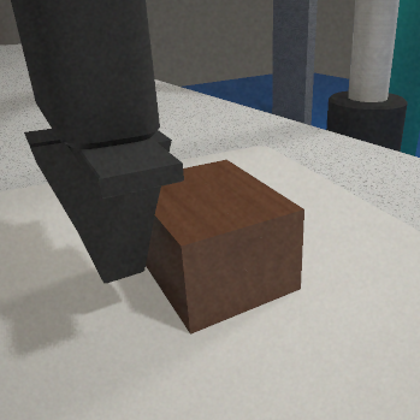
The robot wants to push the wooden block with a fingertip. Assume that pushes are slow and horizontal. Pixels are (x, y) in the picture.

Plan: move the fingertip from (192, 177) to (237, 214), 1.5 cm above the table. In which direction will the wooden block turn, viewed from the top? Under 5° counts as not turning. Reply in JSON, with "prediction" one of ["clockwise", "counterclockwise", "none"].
{"prediction": "clockwise"}
